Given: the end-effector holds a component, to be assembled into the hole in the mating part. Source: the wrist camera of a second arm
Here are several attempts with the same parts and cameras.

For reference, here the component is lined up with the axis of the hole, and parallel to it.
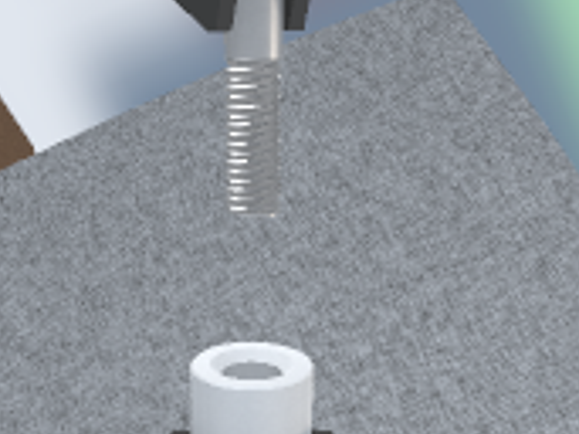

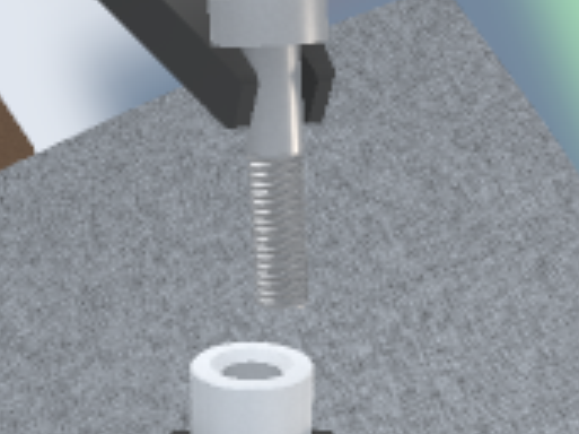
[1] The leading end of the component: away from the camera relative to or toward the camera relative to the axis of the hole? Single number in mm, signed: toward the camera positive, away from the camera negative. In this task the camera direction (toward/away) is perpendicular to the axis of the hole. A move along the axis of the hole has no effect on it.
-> 3

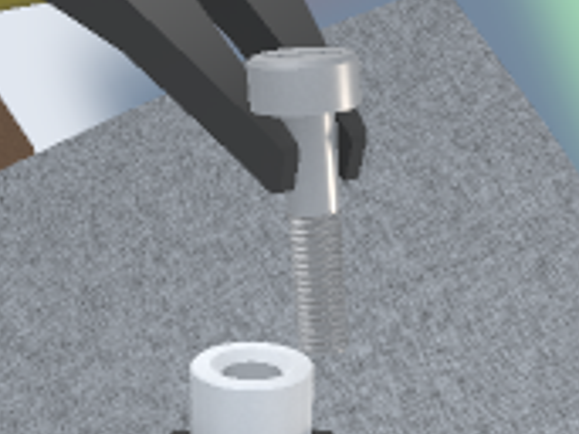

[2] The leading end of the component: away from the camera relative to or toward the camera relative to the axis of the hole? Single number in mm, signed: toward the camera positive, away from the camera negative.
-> -4

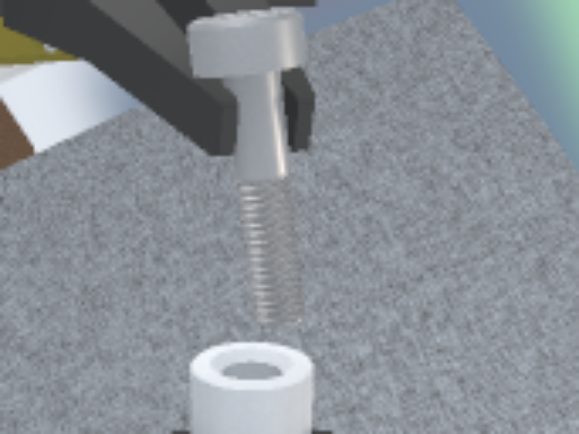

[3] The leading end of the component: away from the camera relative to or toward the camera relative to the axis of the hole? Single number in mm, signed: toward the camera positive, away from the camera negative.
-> 0

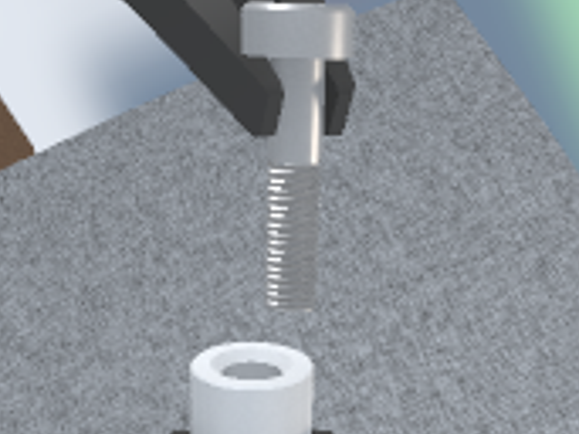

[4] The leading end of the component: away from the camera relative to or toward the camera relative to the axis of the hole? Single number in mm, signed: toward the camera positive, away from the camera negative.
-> -3

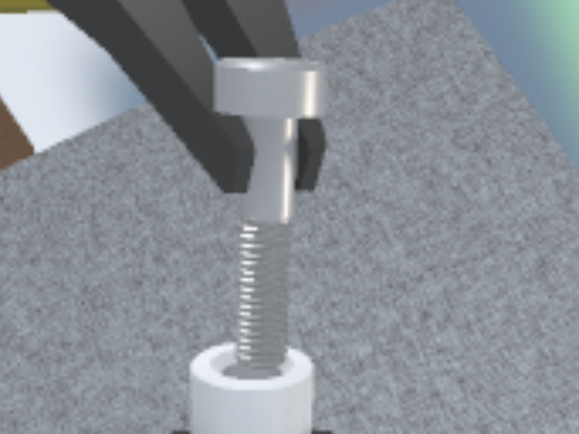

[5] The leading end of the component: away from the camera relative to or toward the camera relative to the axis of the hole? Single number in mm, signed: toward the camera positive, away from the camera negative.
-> -1

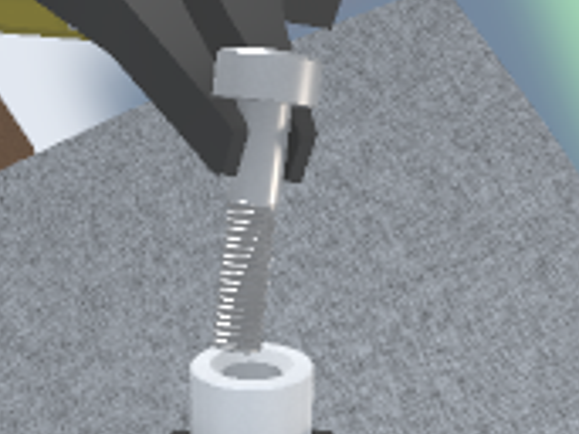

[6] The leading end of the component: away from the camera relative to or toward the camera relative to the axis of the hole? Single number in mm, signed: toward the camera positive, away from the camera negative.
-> -3

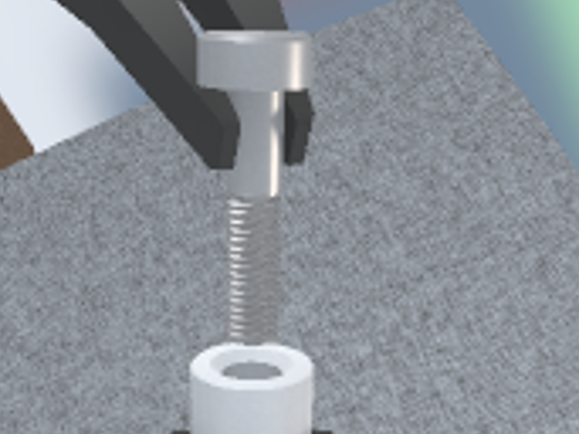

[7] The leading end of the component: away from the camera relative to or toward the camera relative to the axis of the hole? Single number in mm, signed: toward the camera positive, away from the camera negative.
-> 0
